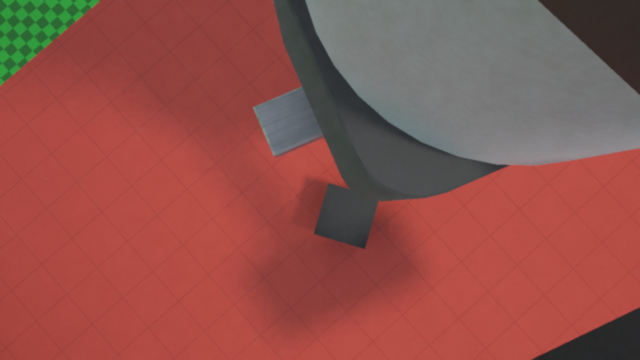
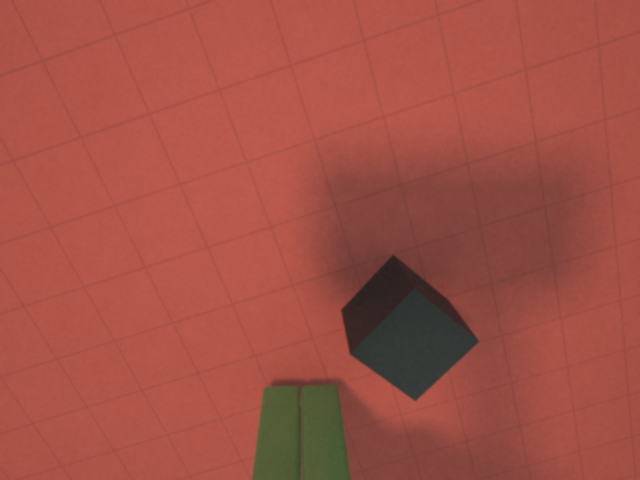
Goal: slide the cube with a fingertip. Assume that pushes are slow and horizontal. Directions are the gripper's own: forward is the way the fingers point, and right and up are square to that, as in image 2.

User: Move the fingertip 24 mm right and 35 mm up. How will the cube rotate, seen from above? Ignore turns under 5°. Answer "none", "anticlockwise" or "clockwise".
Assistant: clockwise

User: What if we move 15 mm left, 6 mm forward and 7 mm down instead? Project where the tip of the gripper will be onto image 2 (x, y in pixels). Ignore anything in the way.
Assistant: (256, 406)

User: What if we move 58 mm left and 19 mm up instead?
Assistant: (101, 352)
